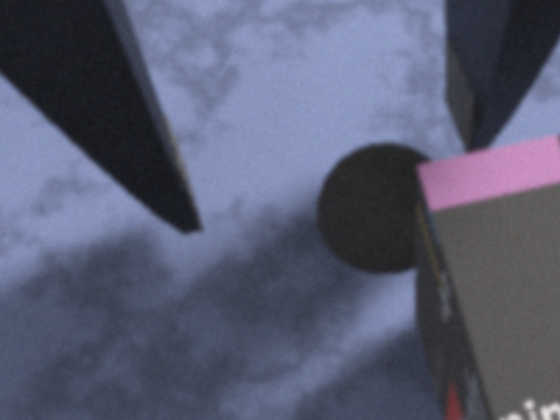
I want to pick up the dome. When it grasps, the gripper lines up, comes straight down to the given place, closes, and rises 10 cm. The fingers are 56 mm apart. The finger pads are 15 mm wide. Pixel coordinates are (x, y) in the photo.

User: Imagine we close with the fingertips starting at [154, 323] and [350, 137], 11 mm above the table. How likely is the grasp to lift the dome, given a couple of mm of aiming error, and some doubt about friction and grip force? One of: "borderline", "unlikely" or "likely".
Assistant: unlikely
